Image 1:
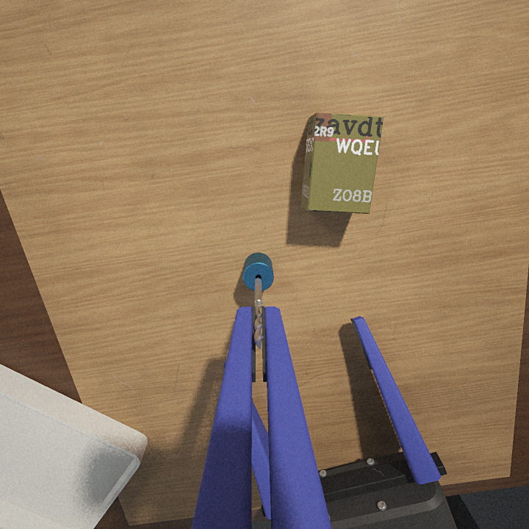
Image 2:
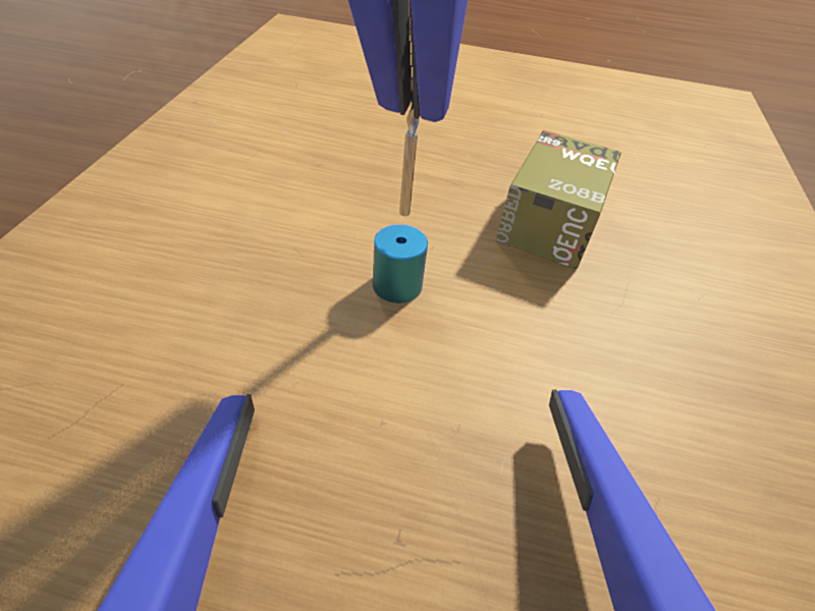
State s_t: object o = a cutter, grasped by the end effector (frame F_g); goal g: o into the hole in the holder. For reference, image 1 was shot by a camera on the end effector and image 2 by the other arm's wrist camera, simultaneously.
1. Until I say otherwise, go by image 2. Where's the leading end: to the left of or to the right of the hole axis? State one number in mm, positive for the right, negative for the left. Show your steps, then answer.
Leading end at [404, 213], hole at [401, 240]
Gap along the axis ≈ 8.9 mm
Pushed straight in, it lands at [402, 237]
Its miss has a component of 1.0 px to the right
Scale that way ≈ 3.24 px/mm
Offset = 1.0 / 3.24 = 0.3 mm
=> 0.3
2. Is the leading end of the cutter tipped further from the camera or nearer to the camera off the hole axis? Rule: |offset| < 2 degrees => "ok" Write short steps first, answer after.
If it were straight, the cutter would be seen about 53° from end-on
It's seen about 53° from end-on
Its tail end leans 53 - 53 = 0°
=> ok
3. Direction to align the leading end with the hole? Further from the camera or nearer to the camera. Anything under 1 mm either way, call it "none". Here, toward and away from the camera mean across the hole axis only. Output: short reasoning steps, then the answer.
Image 2: leading end at [404, 213], hole at [401, 240]
Image 1: leading end at [258, 280], hole at [258, 277]
Let g be the gap along the axis, d the offset away from image 2's camera, and s the offset to the right in image 2
s ≈ 0.3 mm
In image 2 it looks 7.9 mm out along the axis: 0.77 g + 0.64 d = 7.9
In image 1 it looks 1.7 mm out along the axis: 0.36 g - 0.89 d - 0.29 s = 1.7
Solving: g = 8.9 mm, d = 1.6 mm
=> Nearer
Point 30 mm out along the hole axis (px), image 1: [258, 301]
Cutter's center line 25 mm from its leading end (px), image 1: [258, 302]
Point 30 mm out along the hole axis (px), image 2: [408, 153]
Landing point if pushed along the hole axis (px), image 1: [257, 274]
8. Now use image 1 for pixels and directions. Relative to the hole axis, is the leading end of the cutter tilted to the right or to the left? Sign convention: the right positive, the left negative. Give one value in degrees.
0
